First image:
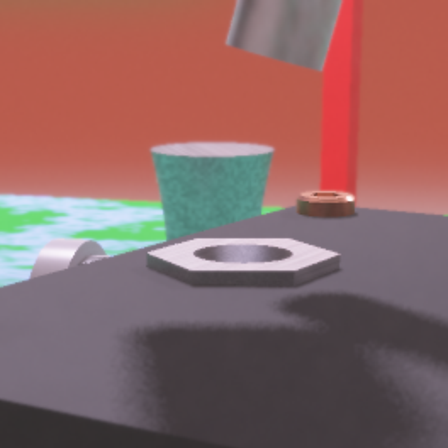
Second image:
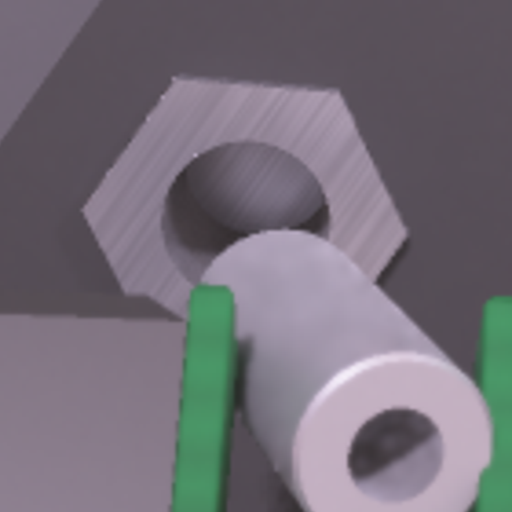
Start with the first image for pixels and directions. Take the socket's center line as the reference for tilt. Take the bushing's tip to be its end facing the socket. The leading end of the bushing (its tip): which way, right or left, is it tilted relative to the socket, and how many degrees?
Left, 15°
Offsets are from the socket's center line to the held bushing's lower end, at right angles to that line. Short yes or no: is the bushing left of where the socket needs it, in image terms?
No
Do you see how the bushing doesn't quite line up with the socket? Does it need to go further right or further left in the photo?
It needs to go further left.
